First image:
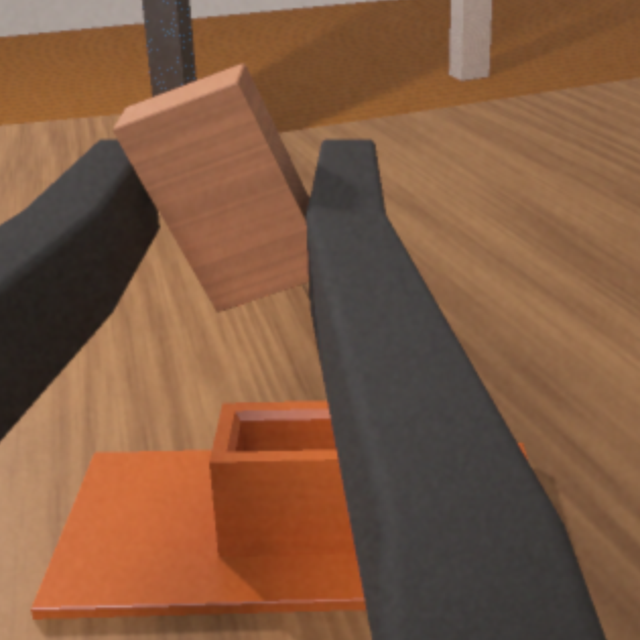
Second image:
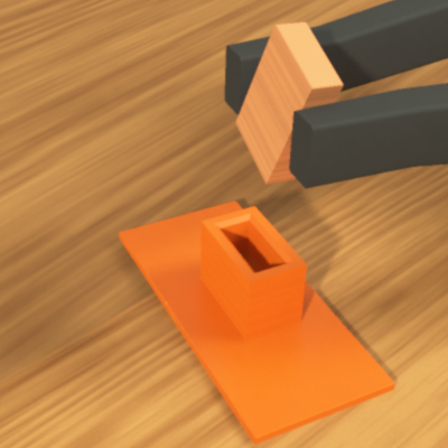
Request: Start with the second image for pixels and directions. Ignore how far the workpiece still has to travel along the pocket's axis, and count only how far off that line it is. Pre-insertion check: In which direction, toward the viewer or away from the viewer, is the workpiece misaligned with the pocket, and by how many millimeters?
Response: Toward the viewer, 1.4 mm
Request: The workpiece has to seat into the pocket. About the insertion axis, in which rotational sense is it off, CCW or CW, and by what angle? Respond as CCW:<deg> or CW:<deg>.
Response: CW:2.0
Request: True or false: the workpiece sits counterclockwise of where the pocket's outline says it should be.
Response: False.
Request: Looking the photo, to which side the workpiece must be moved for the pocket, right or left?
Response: Left
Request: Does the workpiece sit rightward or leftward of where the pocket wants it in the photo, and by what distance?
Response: Rightward, 1.8 mm
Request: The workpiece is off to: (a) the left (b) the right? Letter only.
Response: b
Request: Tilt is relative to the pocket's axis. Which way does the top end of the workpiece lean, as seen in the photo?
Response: Right
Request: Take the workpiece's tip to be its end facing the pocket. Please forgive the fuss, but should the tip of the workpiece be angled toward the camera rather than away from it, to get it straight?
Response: Yes
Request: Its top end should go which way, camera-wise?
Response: Away from the camera.
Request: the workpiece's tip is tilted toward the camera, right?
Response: no
